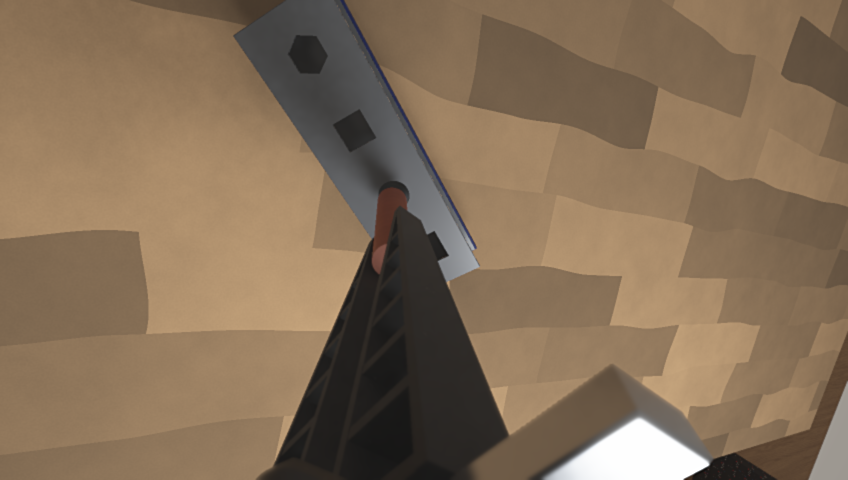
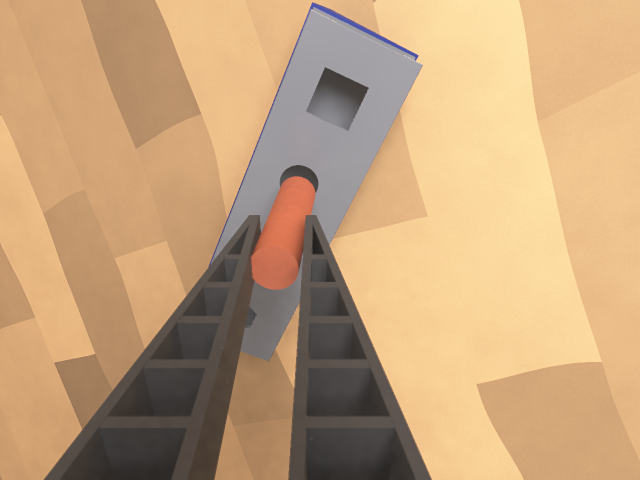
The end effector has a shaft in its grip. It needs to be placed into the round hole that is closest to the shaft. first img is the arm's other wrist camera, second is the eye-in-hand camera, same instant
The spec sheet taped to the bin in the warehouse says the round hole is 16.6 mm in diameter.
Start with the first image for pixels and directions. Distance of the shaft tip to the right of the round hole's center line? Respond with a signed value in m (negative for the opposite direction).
-0.0006
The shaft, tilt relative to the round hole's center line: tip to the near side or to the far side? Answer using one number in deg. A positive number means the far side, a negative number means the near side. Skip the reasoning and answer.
1
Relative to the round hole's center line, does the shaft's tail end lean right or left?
Right
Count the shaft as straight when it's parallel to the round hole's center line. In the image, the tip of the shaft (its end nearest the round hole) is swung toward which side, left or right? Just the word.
left
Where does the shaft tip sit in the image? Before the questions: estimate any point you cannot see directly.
(392,201)
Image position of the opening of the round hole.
(393,195)
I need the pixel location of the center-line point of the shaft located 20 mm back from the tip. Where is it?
(392,217)
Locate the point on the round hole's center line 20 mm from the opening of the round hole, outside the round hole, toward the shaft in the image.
(392,210)
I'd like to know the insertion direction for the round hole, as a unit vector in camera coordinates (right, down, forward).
[-0.03, -0.47, 0.88]
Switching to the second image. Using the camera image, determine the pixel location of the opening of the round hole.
(299,183)
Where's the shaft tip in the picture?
(297,193)
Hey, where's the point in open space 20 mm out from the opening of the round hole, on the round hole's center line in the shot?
(295,202)
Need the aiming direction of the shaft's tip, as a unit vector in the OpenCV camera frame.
[0.07, -0.45, 0.89]
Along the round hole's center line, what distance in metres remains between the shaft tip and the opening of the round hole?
0.0093 m
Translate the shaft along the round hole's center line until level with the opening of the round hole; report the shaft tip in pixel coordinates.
(298,185)
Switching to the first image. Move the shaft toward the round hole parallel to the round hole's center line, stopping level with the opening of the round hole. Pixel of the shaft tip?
(392,194)
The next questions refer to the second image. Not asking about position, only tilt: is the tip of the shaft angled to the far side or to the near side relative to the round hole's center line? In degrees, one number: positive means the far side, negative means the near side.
1
